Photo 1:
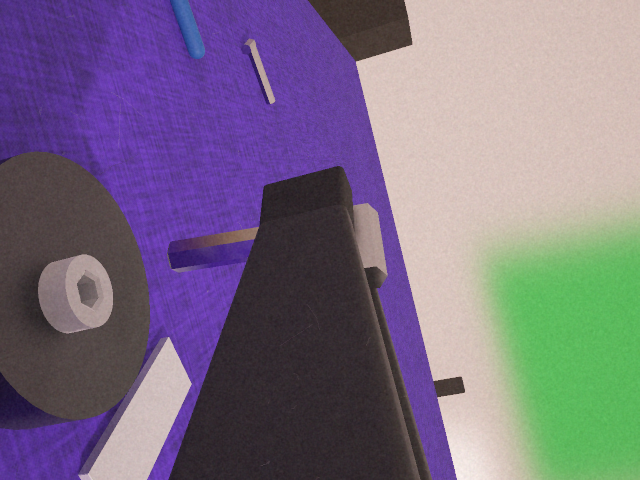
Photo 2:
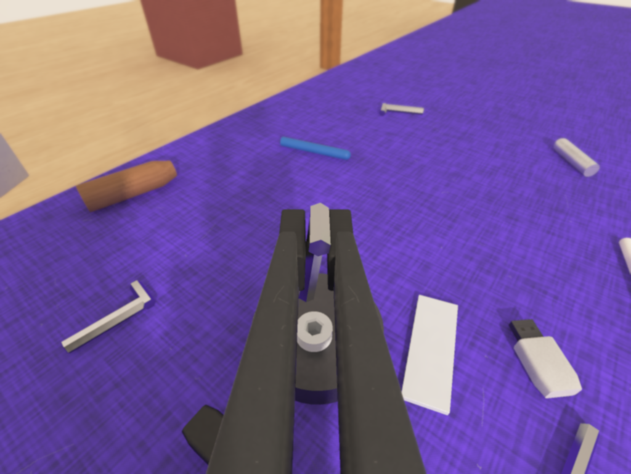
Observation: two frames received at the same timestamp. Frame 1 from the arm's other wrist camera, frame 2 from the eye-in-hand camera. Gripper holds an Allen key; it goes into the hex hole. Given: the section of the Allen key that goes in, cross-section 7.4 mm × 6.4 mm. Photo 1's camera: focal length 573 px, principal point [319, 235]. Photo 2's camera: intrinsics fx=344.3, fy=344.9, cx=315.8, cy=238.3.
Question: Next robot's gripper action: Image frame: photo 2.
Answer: Swing the Allen key's tail end 7 degrees to the left, pivoting on its tip. Turn it 13 degrees clockwise, as seen from its tail end. Shift the Allen key 3 mm to the right and 1 mm toward the viewer. Then guide it straight in.
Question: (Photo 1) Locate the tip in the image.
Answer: [172, 257]
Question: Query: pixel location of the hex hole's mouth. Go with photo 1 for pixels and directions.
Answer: [90, 290]
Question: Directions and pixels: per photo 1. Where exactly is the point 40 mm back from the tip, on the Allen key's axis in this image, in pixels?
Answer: [348, 228]
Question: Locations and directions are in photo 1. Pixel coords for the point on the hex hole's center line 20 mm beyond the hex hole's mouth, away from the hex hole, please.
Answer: [166, 272]
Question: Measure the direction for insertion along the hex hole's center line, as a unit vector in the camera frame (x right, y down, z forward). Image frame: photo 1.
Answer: [-0.95, 0.22, 0.22]
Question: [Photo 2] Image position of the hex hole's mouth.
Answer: [314, 327]
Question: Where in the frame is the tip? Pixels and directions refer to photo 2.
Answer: [306, 295]
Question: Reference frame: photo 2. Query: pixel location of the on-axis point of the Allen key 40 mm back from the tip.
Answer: [317, 224]
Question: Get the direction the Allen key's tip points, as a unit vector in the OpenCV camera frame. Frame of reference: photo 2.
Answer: [-0.12, 0.73, 0.67]
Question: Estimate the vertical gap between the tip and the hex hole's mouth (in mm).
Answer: 23 mm
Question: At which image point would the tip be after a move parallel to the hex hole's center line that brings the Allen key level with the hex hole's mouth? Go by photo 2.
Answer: [307, 325]
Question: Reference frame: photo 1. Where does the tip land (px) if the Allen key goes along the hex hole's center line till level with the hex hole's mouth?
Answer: [84, 278]
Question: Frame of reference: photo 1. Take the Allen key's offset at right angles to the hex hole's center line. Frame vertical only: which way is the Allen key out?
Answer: Toward the top
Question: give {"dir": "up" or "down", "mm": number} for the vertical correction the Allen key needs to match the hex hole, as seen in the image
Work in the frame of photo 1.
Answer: {"dir": "down", "mm": 3}
